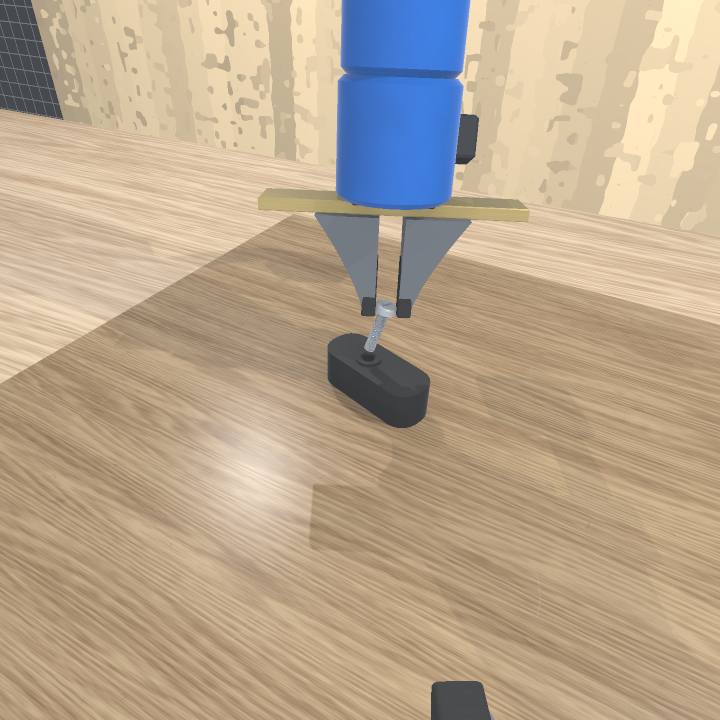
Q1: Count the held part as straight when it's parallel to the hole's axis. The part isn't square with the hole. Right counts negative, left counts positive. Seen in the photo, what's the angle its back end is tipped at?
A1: -16°

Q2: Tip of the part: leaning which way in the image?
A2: Left

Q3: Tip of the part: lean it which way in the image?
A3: Right

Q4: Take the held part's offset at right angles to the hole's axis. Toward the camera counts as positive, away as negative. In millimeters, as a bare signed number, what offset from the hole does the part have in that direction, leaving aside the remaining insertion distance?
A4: 2.9
